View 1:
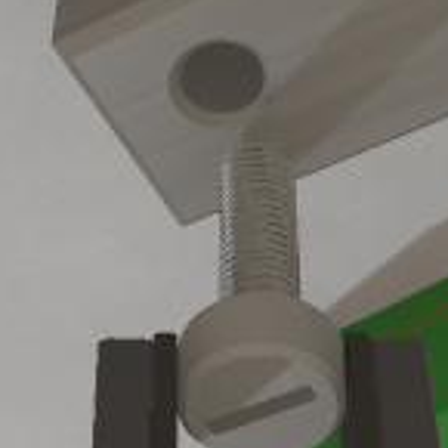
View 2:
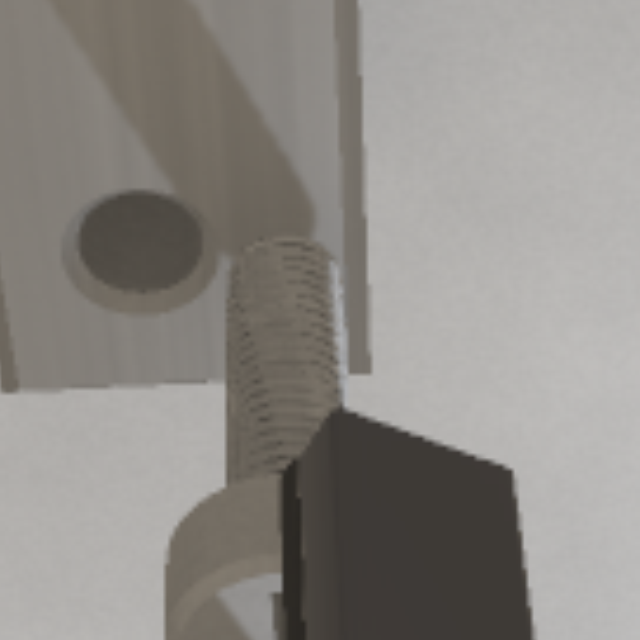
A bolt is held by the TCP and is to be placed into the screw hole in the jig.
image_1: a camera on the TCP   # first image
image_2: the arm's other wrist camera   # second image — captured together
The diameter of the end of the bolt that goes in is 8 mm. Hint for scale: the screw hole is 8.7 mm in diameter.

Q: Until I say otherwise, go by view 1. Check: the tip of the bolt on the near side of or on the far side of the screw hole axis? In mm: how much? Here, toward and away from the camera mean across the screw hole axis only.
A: Far side, 9.2 mm
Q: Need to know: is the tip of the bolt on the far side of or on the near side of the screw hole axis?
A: Far side
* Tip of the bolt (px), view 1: [257, 170]
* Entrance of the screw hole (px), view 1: [222, 85]
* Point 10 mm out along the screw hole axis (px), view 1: [221, 145]
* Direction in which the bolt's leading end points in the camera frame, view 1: [0.02, -0.71, 0.71]
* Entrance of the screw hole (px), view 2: [140, 253]
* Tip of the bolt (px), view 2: [284, 278]
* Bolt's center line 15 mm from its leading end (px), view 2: [287, 428]
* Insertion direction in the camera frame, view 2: [0.01, -0.72, 0.69]
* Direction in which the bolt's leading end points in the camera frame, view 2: [0.01, -0.72, 0.69]
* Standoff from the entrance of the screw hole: 2.1 mm
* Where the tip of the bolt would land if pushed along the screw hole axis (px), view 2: [284, 258]
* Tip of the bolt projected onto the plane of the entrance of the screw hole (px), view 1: [257, 157]
